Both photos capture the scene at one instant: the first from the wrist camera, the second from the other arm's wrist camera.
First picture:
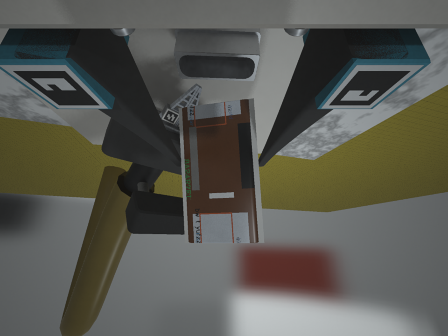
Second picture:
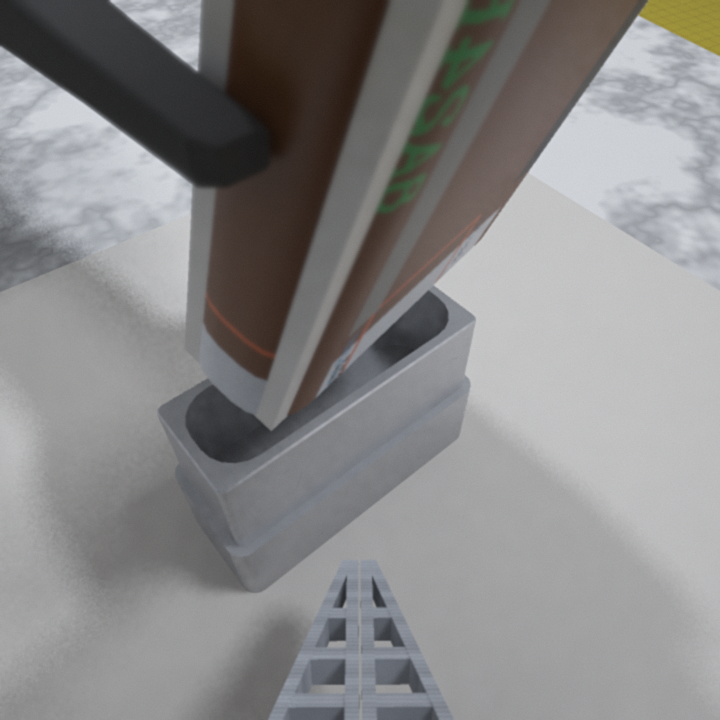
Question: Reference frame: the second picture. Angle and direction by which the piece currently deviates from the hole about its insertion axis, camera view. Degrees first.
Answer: 12° counterclockwise
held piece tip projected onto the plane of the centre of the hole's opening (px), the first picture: (217, 79)
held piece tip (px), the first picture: (216, 107)
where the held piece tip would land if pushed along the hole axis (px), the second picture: (361, 393)

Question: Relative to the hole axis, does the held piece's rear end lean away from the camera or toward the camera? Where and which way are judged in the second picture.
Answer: toward

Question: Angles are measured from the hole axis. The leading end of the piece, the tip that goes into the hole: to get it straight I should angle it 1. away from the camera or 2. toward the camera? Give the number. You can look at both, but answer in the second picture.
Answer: 2
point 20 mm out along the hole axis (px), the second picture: (320, 292)
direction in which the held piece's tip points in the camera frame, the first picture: [-0.06, -1.00, 0.06]
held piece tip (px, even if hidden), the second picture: (361, 275)

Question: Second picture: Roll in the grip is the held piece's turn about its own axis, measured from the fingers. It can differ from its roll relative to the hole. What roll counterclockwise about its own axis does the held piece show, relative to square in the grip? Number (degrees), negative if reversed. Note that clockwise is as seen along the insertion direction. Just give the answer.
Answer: 10
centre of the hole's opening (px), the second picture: (325, 360)
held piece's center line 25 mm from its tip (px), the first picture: (218, 137)
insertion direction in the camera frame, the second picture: [0.01, 0.64, 0.77]
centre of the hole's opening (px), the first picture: (217, 67)
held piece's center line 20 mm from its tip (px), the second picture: (401, 189)

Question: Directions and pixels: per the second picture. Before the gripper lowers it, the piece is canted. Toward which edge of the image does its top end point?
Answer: Right

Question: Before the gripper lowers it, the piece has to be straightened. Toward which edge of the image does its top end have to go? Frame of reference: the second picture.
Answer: Left
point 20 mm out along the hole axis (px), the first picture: (216, 85)

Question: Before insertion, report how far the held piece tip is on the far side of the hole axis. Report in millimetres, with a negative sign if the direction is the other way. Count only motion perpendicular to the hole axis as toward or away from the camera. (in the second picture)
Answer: -8.9

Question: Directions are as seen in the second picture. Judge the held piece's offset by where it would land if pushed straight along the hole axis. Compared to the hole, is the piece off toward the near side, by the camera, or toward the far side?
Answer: Toward the near side, 8.9 mm.

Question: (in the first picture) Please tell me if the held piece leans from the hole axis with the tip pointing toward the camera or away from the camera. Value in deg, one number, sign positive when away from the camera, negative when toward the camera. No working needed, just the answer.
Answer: -18

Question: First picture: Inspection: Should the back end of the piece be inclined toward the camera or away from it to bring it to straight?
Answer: The back end should be inclined 18° toward the camera.
